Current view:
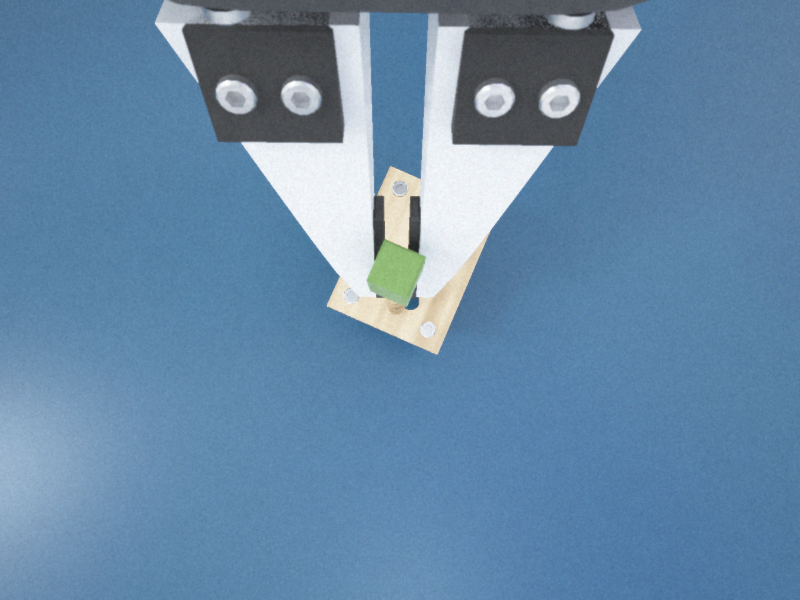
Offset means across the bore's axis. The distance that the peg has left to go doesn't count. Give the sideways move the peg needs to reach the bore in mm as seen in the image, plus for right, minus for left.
+4.3 mm
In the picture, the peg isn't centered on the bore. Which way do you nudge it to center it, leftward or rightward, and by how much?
Rightward, 4.3 mm
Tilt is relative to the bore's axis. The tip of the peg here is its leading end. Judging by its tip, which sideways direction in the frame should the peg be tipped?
Left
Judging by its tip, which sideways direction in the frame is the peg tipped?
Right
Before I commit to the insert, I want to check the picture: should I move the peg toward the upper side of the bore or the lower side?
Move it toward the upper side in the picture.
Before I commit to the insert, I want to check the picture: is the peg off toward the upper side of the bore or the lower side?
It's off toward the lower side in the picture.
